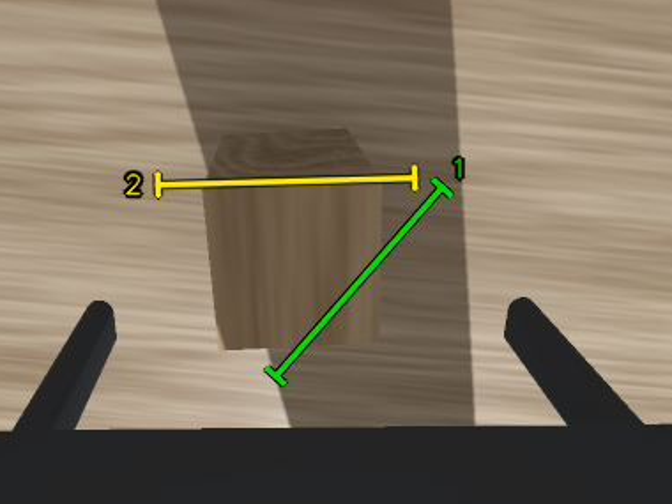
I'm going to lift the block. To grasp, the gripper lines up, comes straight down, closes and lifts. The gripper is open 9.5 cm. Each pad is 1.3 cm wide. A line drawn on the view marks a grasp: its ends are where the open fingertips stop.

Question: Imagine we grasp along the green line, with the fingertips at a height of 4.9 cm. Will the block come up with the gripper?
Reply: No.
